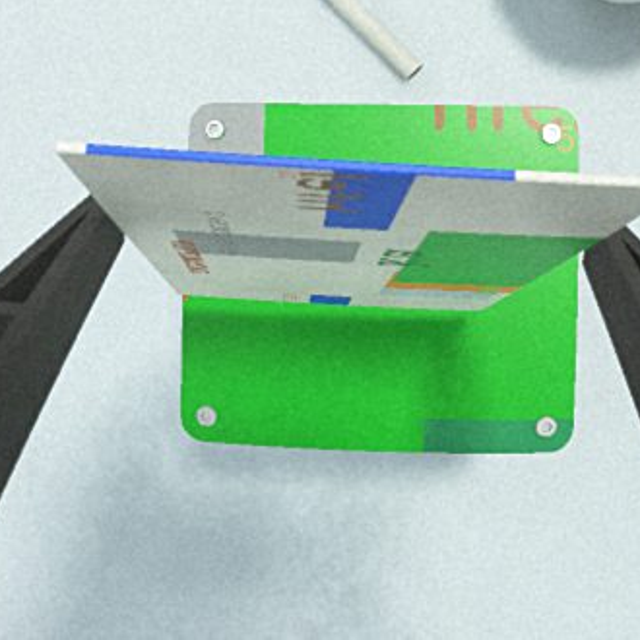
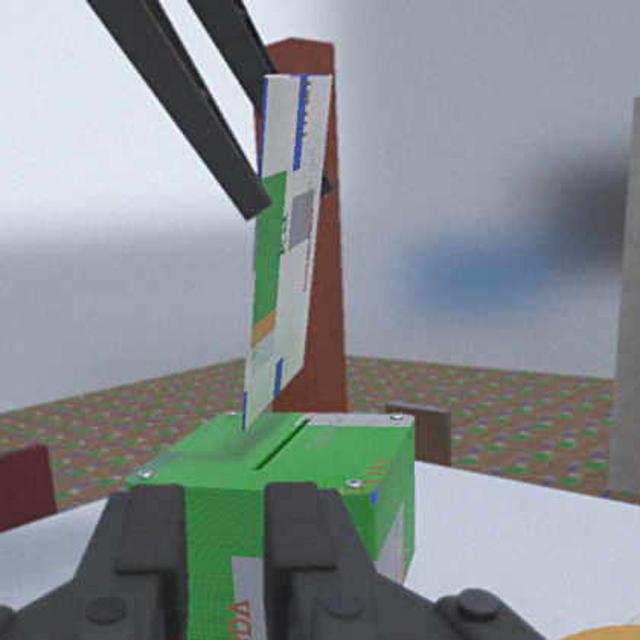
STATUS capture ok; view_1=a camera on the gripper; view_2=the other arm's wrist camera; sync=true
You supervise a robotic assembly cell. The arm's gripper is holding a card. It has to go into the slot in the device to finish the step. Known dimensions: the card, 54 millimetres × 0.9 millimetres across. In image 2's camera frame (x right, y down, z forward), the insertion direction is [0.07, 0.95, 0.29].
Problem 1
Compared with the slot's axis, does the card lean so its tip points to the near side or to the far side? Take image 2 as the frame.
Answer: far side
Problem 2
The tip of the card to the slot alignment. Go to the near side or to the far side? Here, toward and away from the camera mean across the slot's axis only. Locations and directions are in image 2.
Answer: near side
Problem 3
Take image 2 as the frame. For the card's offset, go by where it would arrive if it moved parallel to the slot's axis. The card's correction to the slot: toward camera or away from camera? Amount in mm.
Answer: Toward camera, 4.2 mm.
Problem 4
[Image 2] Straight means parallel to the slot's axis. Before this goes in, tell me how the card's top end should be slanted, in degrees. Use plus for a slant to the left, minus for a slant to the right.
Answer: +8°
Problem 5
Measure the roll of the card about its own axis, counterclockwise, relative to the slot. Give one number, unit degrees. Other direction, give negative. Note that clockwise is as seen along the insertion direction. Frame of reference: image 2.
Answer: -1
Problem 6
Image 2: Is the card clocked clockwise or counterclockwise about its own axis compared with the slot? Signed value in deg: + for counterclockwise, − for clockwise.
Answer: -1
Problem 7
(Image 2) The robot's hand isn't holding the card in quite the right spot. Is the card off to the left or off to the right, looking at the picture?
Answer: It's off to the left.
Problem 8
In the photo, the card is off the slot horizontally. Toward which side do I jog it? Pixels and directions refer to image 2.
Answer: The right side
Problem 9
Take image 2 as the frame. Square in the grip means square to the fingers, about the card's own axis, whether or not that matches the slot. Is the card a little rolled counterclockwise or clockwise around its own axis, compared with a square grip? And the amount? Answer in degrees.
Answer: 0°
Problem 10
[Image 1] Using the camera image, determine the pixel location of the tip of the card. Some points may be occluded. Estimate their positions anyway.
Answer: (330, 301)
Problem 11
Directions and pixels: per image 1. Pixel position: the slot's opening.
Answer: (354, 280)
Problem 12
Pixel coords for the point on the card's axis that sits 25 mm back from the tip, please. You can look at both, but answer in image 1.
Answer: (338, 280)
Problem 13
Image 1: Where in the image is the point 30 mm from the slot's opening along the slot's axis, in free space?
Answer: (341, 287)
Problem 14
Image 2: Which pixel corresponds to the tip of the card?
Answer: (275, 395)
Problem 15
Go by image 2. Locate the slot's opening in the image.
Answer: (285, 440)
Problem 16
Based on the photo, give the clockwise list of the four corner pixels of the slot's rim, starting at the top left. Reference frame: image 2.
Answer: (253, 468), (306, 418), (311, 418), (259, 468)
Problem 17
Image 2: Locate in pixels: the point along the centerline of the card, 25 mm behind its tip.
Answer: (281, 314)
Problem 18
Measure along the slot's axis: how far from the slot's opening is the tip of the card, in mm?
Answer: 13.2 mm
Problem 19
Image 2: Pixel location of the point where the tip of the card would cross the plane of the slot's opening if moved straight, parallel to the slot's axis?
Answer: (277, 437)
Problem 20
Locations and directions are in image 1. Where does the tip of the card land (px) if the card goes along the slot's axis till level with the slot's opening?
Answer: (337, 297)
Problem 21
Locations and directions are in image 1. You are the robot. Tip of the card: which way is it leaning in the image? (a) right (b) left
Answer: b
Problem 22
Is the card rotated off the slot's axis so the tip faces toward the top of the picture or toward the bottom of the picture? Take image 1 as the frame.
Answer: down
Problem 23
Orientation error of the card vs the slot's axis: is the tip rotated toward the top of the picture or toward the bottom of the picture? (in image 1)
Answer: down
